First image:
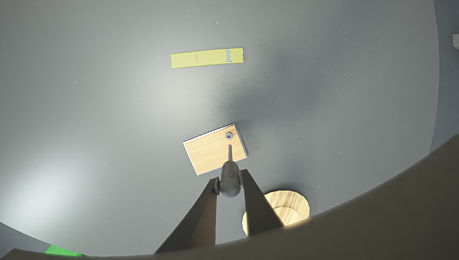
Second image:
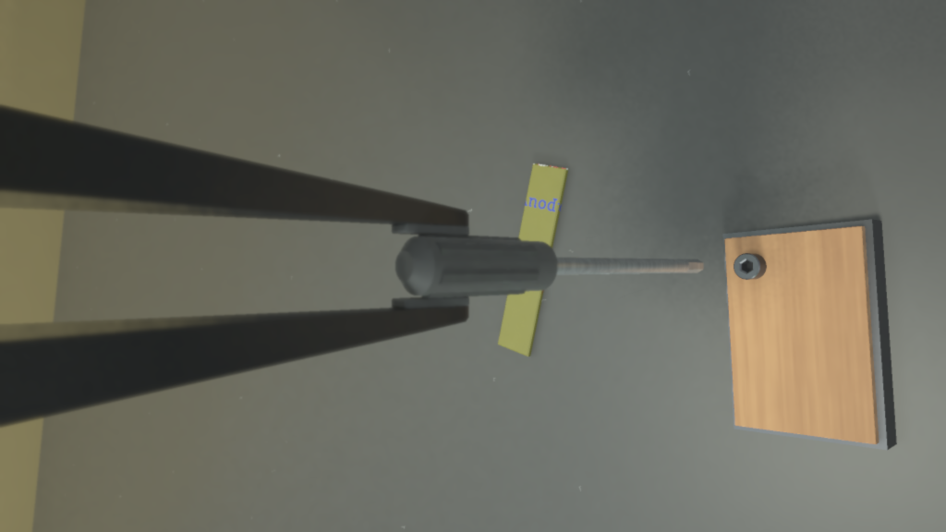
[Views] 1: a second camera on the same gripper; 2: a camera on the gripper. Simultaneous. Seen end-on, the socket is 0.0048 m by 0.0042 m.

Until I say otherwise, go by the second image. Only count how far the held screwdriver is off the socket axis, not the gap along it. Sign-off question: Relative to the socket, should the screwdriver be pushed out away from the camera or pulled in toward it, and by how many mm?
Out away from the camera, 3.8 mm
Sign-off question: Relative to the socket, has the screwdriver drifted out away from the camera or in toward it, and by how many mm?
In toward the camera, 3.8 mm
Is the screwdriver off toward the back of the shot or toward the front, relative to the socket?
Toward the front
